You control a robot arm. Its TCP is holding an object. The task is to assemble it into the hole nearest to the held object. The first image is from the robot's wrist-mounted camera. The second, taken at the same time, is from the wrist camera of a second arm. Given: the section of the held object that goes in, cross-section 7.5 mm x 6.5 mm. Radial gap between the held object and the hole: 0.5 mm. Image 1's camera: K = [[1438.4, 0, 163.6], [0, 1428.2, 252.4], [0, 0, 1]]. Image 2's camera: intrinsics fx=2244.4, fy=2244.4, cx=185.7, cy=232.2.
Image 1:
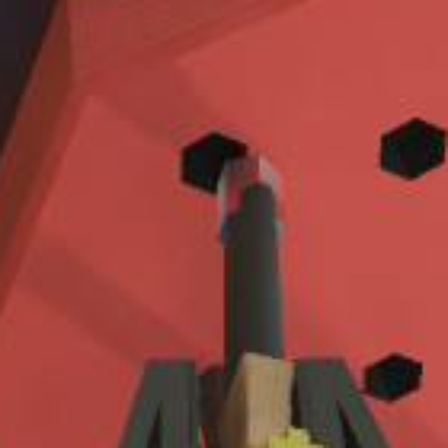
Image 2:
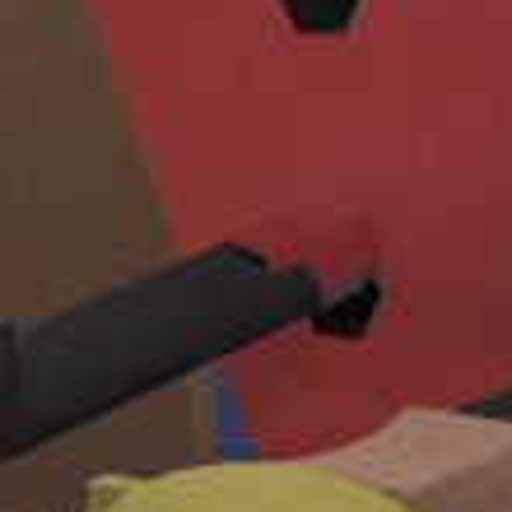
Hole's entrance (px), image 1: x=214, y=163
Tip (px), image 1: x=249, y=180
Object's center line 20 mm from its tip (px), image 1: x=252, y=281
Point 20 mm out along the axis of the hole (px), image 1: x=237, y=270
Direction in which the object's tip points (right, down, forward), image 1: [0.04, -0.56, 0.83]
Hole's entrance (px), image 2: x=335, y=288
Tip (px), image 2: x=346, y=240
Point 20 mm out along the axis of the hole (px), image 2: x=148, y=347
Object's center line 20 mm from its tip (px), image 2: x=151, y=330
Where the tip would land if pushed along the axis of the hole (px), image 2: x=353, y=238
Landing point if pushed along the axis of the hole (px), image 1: x=248, y=176
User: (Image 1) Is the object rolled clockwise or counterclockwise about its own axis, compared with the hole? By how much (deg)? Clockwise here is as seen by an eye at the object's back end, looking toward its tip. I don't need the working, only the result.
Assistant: 16° clockwise
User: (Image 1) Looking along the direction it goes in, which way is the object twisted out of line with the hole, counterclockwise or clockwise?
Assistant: It's twisted 16° clockwise out of line.
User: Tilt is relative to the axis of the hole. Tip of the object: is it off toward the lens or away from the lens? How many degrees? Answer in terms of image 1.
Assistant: Away from the lens, 4°
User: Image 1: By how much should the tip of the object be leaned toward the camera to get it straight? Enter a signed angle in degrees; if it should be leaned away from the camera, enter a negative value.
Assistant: 4°
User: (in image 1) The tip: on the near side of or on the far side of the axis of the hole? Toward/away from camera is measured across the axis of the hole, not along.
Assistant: Far side
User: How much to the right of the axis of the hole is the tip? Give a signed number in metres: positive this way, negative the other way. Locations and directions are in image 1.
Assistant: +0.0034
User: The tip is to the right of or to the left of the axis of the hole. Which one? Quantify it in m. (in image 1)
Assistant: 0.0034 m right
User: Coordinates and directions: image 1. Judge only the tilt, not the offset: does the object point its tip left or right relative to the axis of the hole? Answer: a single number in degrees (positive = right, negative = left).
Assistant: +6
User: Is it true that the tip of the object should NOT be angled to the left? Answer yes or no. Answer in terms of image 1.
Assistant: no
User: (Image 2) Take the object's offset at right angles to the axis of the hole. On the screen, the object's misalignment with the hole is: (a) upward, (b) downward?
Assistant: (a) upward
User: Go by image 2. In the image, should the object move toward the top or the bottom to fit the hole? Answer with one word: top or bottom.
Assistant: bottom
